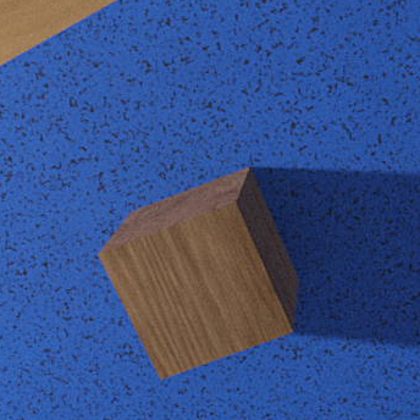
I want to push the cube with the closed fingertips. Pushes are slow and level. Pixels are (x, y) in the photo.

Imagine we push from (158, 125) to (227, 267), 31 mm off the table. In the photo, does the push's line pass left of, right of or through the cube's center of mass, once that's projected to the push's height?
Right of it

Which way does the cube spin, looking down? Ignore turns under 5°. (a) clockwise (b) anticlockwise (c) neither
a
